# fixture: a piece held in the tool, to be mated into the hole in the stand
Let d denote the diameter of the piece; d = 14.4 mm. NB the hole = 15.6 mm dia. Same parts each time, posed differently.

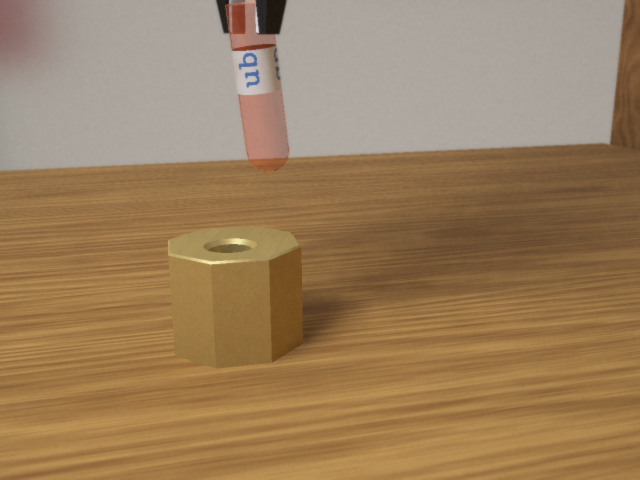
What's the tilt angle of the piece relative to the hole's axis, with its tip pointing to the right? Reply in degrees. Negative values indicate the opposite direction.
+6
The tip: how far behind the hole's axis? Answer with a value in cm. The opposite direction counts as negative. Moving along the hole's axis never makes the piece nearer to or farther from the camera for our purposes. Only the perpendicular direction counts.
-0.43
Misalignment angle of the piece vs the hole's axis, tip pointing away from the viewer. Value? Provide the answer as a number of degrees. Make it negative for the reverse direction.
+6
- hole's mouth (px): (230, 245)
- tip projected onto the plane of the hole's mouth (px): (272, 247)

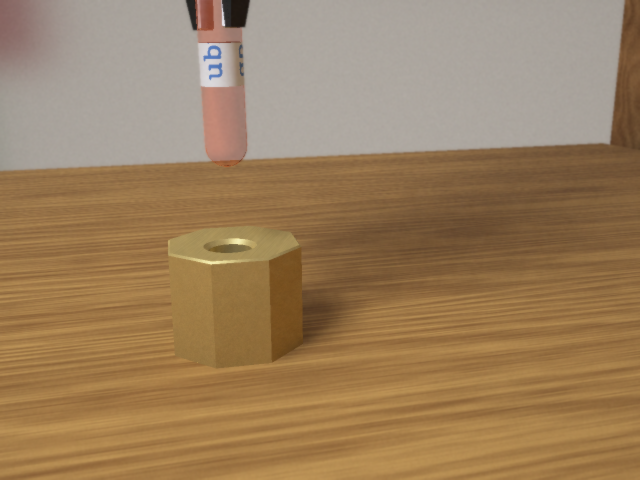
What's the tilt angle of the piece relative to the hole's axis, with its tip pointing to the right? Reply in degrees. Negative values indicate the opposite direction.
+1
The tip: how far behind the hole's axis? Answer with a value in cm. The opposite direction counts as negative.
-0.02
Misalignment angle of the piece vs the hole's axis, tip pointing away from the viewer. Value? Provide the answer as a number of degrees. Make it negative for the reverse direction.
+2
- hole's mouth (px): (230, 245)
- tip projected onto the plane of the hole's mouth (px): (230, 245)

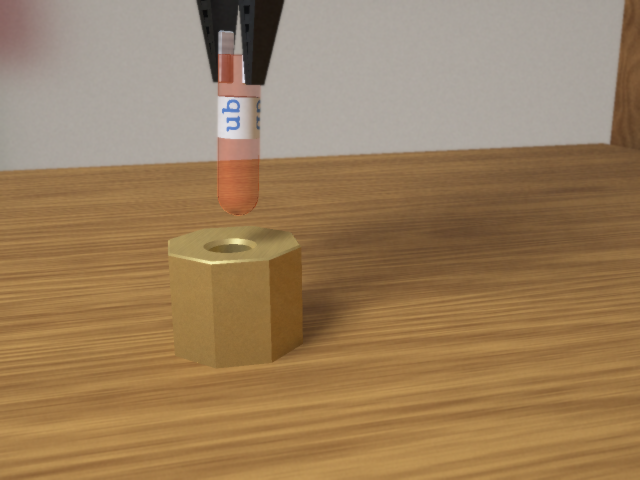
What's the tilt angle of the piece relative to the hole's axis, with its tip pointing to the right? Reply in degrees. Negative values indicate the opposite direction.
-3
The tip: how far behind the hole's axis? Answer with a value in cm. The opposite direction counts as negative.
+0.09
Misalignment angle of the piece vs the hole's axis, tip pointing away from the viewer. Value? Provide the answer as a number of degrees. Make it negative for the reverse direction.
-2
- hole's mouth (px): (230, 245)
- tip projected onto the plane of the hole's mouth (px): (239, 244)

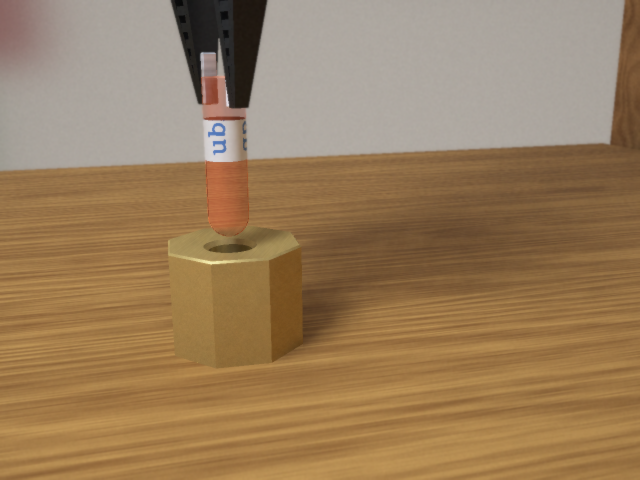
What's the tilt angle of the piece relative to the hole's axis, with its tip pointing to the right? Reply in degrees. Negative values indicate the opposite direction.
0
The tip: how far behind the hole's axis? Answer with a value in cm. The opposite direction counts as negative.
-0.03
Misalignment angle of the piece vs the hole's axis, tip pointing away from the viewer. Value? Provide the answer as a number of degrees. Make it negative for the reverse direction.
0
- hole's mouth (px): (230, 245)
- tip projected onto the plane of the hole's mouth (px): (229, 245)

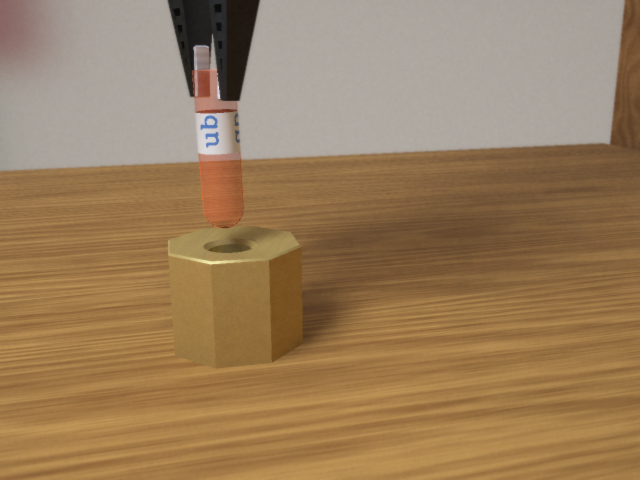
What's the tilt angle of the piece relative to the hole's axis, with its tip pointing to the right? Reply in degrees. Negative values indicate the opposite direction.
+2
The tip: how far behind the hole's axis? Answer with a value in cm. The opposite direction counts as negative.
+0.26
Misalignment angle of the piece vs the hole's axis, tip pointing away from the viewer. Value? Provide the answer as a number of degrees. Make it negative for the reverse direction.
0
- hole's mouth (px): (230, 245)
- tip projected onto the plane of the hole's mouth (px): (225, 243)

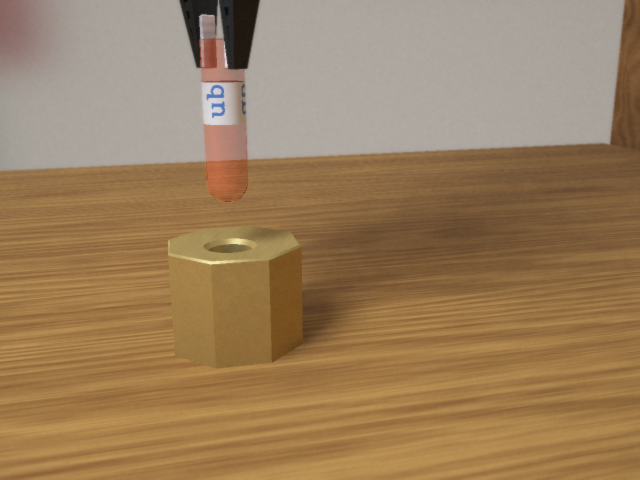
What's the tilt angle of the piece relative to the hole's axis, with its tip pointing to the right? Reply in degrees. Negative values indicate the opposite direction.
0
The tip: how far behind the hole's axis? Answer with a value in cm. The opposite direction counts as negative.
0.00
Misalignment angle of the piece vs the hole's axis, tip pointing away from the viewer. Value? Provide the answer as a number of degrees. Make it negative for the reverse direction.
0
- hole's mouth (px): (230, 245)
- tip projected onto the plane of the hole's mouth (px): (230, 245)

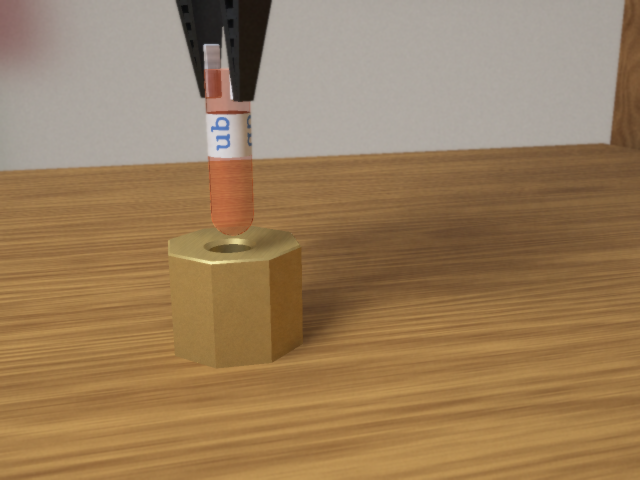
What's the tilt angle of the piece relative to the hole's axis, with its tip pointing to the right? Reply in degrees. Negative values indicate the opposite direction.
0
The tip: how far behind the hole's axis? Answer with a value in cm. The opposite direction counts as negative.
-0.98
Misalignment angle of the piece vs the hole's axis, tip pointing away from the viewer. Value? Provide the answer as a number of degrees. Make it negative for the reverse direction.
0
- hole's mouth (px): (230, 245)
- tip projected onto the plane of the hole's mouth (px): (234, 253)

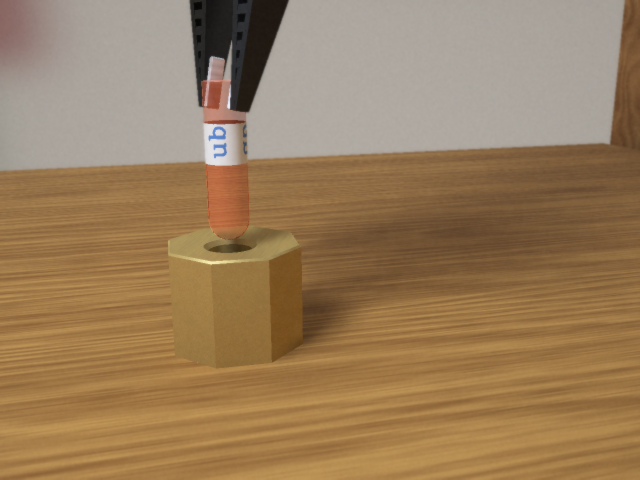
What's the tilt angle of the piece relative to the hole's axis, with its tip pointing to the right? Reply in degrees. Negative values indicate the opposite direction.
0
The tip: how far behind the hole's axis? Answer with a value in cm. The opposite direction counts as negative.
0.00
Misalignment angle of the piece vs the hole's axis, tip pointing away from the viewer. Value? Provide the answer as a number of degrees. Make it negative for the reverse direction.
0
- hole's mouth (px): (230, 245)
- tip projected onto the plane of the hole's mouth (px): (230, 245)
